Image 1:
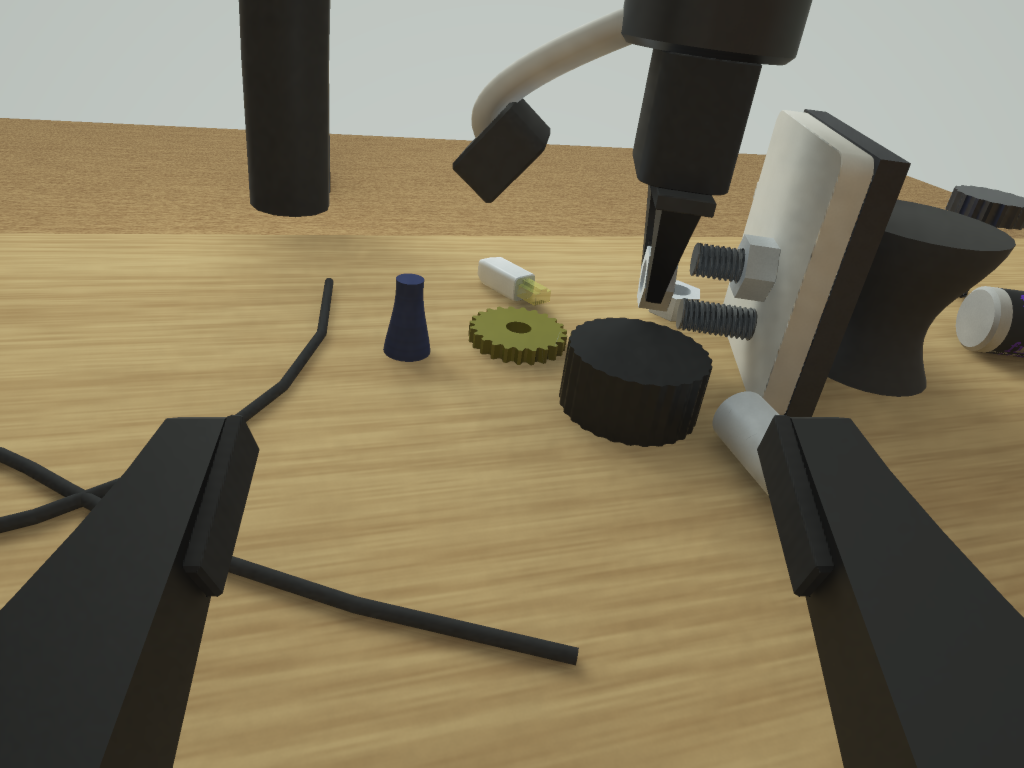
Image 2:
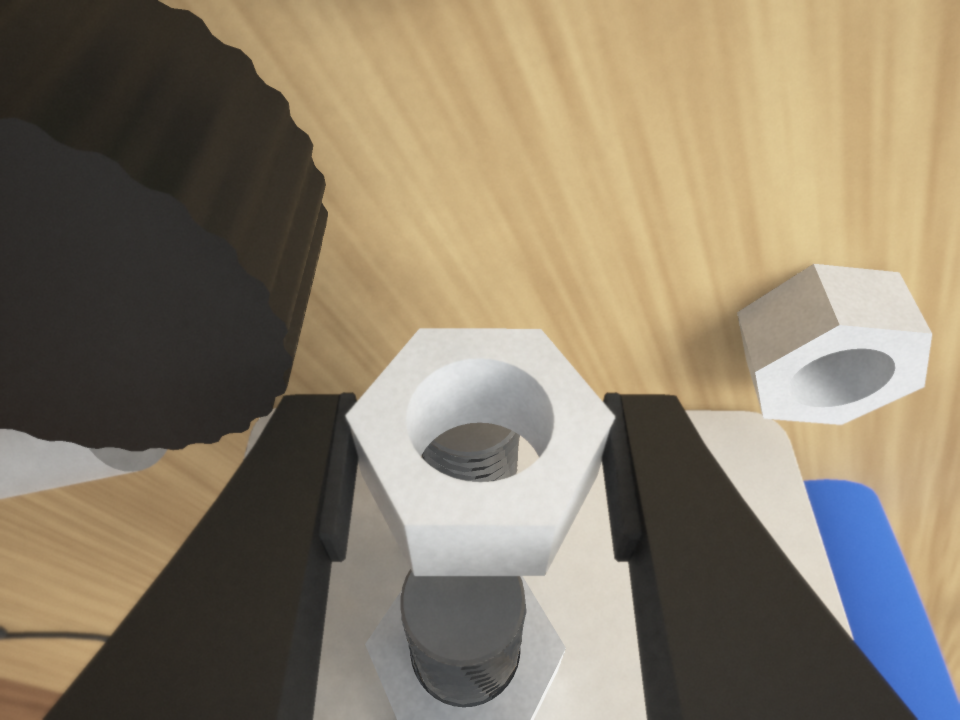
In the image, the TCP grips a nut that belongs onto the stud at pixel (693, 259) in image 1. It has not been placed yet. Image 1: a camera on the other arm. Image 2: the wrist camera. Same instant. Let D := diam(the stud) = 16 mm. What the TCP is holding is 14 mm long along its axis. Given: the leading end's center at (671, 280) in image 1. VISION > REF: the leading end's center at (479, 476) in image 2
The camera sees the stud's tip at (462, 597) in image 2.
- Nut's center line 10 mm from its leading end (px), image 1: (650, 277)
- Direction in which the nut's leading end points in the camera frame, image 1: [0.99, 0.15, -0.05]
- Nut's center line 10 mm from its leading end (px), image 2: (480, 433)
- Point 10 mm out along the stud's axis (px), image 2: (461, 566)
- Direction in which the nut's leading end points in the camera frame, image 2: [-0.01, 0.63, 0.78]
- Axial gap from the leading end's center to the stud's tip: 7.2 mm
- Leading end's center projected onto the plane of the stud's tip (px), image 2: (479, 502)
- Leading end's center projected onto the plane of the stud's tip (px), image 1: (686, 283)
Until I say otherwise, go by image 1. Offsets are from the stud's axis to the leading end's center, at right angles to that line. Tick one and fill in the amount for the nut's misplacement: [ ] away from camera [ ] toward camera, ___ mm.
Away from camera, 6.0 mm
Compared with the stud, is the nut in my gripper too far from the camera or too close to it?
It's too far from the camera.
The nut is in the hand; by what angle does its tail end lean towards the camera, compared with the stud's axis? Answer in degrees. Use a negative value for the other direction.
0
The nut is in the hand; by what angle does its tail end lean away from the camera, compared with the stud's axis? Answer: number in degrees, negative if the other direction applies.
0
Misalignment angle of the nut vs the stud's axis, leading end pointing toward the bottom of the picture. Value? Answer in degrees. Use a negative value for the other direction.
0
